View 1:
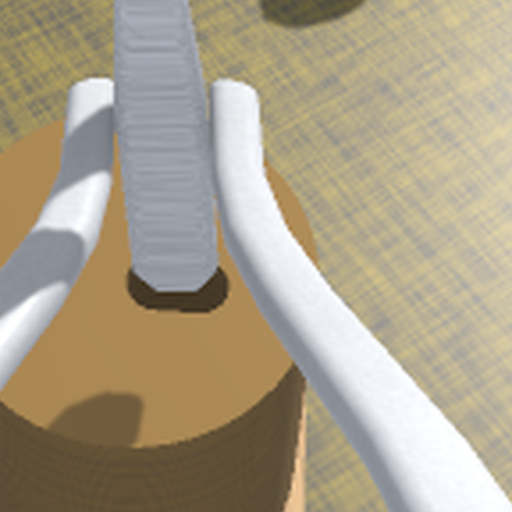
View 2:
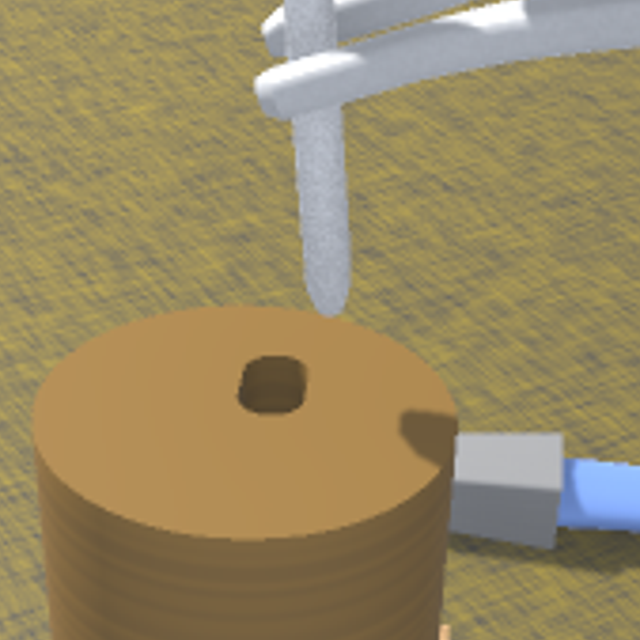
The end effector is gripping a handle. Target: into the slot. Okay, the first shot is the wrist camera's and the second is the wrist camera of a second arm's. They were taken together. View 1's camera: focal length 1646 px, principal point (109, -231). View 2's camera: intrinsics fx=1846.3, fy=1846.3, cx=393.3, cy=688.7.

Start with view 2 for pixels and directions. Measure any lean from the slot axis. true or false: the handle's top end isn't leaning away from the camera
true

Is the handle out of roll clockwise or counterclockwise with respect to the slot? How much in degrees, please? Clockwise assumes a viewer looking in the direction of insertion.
counterclockwise, 4 deg

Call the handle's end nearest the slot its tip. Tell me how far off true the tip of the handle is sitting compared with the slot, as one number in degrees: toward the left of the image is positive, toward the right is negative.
-5°

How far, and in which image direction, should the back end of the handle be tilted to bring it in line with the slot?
5° to the right

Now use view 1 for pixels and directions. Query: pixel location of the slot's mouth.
(177, 283)

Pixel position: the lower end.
(176, 281)

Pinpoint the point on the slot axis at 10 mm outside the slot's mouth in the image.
(178, 245)

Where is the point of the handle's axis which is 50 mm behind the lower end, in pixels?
(152, 19)

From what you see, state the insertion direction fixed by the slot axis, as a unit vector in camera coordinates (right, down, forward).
[0.02, 0.74, 0.68]

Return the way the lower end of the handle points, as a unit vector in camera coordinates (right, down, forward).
[0.08, 0.79, 0.60]

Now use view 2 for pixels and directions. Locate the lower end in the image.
(330, 300)

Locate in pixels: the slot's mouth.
(273, 384)

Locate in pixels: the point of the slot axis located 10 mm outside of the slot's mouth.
(274, 316)

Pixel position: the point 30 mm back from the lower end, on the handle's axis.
(314, 76)

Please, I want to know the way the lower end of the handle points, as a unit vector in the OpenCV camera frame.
[0.04, 0.70, 0.71]

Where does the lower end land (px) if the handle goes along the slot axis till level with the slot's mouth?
(328, 388)

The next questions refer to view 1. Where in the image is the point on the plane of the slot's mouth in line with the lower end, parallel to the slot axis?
(175, 329)
